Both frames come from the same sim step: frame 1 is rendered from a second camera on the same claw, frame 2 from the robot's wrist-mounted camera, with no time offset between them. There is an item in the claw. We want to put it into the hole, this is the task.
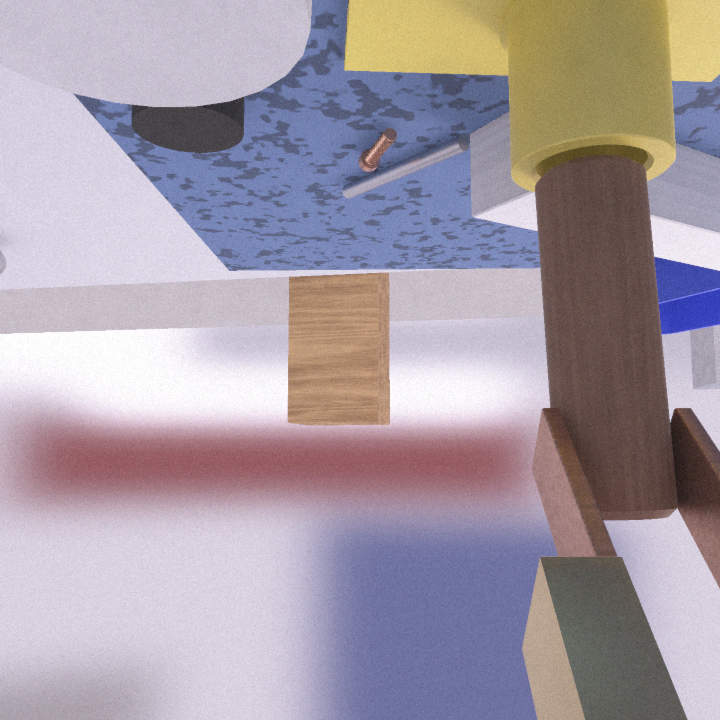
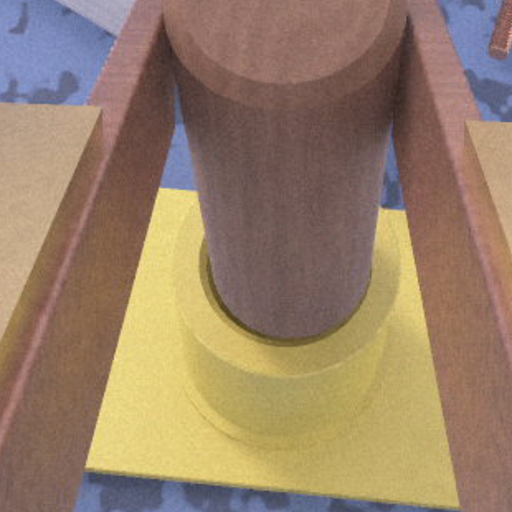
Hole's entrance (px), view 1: (590, 169)
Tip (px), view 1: (588, 174)
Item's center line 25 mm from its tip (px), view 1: (596, 271)
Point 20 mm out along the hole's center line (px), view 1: (594, 246)
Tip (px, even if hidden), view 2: (291, 263)
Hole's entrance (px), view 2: (285, 261)
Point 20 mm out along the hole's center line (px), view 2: (288, 212)
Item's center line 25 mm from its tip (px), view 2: (289, 205)
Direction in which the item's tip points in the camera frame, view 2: [0.02, 0.53, 0.85]
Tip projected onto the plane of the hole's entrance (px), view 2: (291, 266)
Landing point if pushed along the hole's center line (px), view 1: (588, 167)
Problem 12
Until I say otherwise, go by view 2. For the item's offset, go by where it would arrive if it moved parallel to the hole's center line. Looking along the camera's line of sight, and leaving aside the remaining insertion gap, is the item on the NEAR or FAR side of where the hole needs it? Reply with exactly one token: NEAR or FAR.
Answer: NEAR
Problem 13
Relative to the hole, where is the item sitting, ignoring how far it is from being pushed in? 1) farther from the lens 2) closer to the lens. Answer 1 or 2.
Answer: 2
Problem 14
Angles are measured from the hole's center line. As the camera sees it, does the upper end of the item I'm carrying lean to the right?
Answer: No
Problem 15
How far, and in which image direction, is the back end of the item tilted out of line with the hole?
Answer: 2° to the left
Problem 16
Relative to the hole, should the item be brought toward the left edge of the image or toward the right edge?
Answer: It should be brought toward the left edge.
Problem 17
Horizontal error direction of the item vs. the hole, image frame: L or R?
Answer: R
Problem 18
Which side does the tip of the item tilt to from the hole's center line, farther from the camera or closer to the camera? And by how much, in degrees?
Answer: 2° farther
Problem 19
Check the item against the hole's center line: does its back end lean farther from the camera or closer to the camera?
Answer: Closer
